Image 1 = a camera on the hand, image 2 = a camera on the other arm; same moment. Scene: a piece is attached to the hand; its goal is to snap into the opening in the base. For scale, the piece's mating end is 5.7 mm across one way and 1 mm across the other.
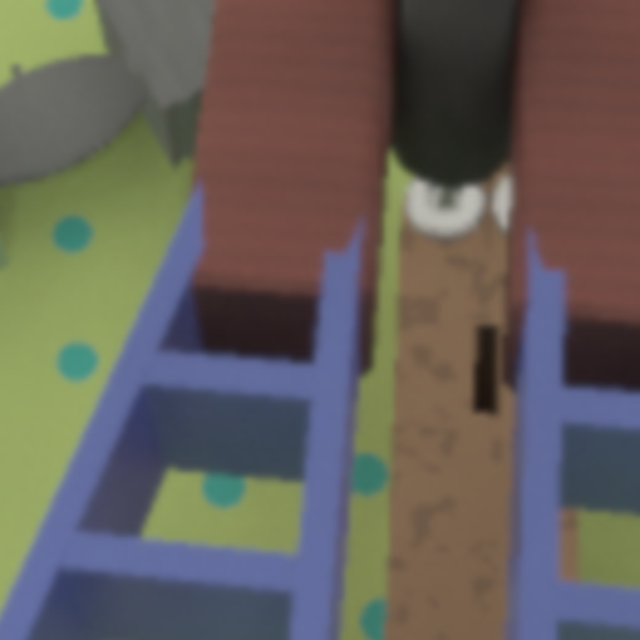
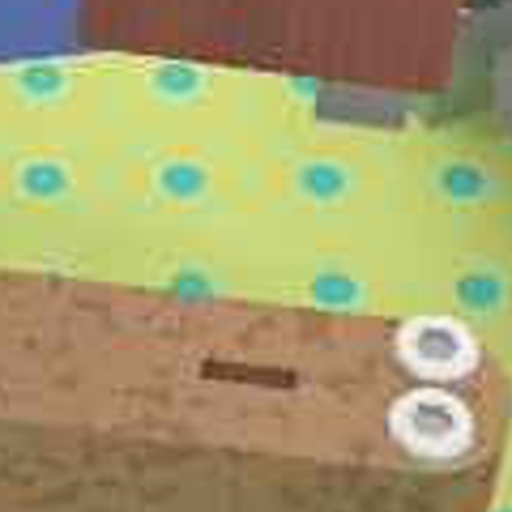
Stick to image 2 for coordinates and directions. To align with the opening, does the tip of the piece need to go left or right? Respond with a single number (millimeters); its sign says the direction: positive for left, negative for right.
4.5
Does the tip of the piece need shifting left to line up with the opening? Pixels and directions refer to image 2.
Yes
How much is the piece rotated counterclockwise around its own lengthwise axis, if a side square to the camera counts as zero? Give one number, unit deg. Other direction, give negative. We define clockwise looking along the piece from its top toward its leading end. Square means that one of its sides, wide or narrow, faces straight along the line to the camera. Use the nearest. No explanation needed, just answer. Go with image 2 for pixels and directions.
2
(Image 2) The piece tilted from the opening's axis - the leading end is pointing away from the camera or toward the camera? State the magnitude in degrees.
0°
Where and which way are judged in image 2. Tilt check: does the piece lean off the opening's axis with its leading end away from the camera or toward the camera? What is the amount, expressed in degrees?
0°
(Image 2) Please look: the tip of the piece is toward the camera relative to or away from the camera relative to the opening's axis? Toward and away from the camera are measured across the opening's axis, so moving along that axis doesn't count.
Away
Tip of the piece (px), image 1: [449, 168]
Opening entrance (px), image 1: [486, 369]
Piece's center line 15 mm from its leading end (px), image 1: [455, 55]
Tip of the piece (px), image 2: [359, 120]
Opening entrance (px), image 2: [248, 374]
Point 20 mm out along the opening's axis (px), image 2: [275, 179]
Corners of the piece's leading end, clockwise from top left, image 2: [313, 108], [406, 121], [404, 132], [311, 120]
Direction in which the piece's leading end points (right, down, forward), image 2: [0.04, 0.64, 0.77]
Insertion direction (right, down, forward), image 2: [0.04, 0.64, 0.77]
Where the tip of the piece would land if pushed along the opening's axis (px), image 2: [321, 345]
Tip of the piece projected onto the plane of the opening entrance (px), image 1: [441, 304]
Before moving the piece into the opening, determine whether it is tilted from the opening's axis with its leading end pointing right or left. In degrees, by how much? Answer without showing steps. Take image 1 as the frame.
0°
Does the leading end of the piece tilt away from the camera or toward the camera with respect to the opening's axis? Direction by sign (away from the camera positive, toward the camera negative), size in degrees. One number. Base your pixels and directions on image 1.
0
